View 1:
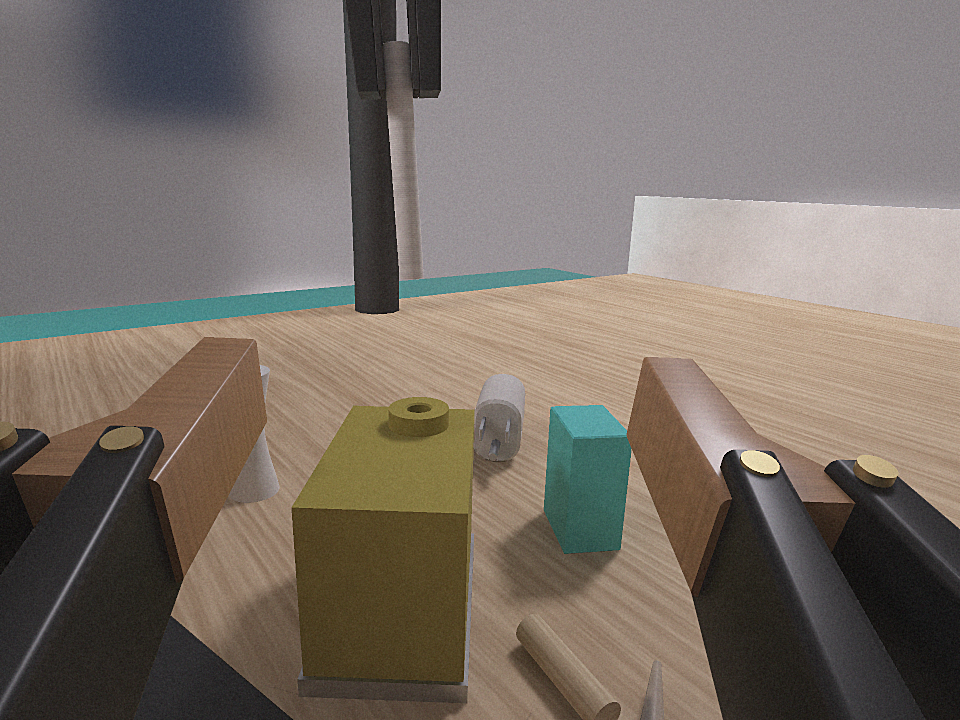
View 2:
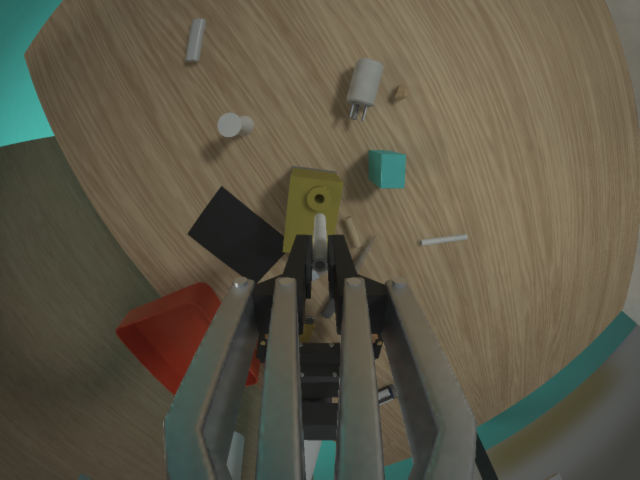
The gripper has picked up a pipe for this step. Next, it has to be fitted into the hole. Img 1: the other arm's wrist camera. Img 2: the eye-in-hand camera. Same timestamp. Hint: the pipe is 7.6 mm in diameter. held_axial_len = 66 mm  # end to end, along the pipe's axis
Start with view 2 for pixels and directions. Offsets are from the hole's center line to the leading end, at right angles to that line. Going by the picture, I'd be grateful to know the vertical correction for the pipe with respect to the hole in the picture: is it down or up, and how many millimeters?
Up, 2.2 mm

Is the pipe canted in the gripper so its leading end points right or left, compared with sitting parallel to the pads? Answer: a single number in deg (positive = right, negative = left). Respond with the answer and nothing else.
0

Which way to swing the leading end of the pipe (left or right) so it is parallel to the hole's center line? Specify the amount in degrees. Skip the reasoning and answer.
Left, 4°

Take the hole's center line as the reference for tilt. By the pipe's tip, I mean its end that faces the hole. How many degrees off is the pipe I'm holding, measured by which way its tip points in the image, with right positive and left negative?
4°
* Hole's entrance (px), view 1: (418, 407)
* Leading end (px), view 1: (411, 277)
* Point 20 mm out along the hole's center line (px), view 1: (418, 351)
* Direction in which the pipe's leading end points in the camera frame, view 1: [0.03, 0.96, 0.29]
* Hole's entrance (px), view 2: (319, 199)
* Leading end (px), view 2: (319, 218)
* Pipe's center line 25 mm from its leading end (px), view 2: (319, 232)
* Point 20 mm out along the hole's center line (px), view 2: (320, 205)
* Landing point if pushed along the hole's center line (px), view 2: (316, 201)
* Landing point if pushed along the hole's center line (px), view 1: (412, 410)
